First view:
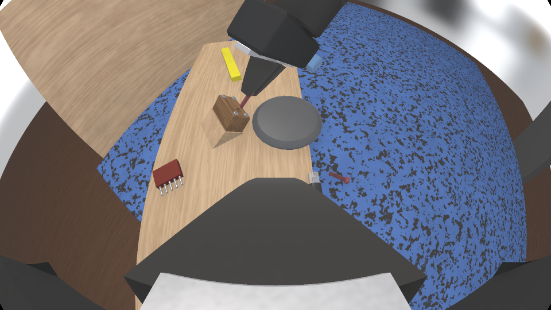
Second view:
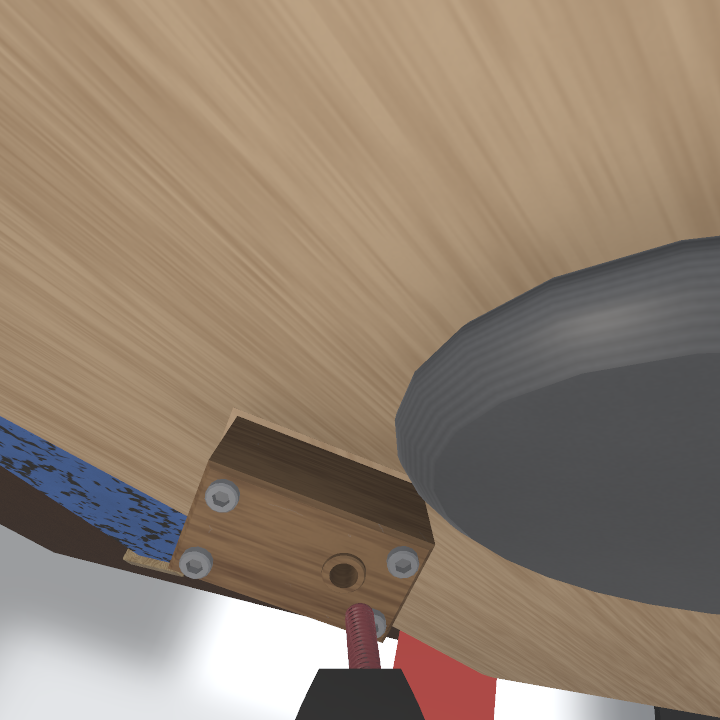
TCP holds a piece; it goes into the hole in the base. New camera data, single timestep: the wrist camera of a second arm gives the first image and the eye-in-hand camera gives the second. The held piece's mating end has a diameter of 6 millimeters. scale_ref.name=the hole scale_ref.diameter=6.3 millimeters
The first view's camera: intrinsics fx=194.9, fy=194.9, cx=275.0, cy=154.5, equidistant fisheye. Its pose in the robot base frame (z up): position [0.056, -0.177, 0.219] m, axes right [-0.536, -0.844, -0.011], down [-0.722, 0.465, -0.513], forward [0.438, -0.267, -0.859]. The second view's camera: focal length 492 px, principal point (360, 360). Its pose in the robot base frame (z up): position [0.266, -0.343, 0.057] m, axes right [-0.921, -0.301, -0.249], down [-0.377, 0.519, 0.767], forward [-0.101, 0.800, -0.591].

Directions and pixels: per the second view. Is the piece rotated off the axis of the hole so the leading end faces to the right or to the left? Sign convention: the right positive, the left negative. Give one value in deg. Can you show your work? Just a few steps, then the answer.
Leading end at (359, 614)
10 mm back along its center line: (363, 655)
If it were straight, that would be at (359, 654)
The difference has a component of 4.5 px to the right
At about 5.36 px/mm, that's 4.5 / 5.36 = 0.8 mm
Its back end leans asin(0.8 / 10) = 5° that way, so its leading end points to the left
Final answer: -5

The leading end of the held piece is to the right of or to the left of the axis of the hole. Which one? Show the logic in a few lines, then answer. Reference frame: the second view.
Leading end at (359, 614), hole at (343, 575)
Gap along the axis ≈ 6.7 mm
Pushed straight in, it lands at (359, 591)
Its miss has a component of 15.8 px to the right
Scale that way ≈ 4.58 px/mm
Offset = 15.8 / 4.58 = 3.4 mm
Final answer: Right

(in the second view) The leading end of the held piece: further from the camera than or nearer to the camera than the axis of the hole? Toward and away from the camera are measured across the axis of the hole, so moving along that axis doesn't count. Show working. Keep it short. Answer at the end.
The second view: leading end at (359, 614), hole at (343, 575)
The first view: leading end at (240, 107), hole at (238, 109)
Let g be the gap along the axis, d the offset away from the second view's camera, and s the offset to the right in the second view
s ≈ 3.5 mm
In the second view it looks 7.1 mm out along the axis: 0.63 g + 0.78 d - 0.02 s = 7.1
In the first view it looks 4.1 mm out along the axis: 0.91 g - 0.36 d - 0.19 s = 4.1
Solving: g = 6.7 mm, d = 3.8 mm
Final answer: Further
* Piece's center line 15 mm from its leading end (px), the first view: (246, 98)
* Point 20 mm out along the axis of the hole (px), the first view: (245, 97)
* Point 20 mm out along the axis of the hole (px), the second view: (340, 652)
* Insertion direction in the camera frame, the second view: [0.00, -0.26, 0.97]
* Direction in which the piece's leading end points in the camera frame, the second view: [-0.08, -0.27, 0.96]
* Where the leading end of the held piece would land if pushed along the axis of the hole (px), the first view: (238, 111)

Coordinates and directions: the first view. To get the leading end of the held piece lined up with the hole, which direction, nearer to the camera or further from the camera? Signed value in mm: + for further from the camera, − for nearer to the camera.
5.0

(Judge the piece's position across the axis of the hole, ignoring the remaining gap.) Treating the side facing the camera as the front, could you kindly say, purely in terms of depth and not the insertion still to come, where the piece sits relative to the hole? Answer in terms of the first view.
In front of it
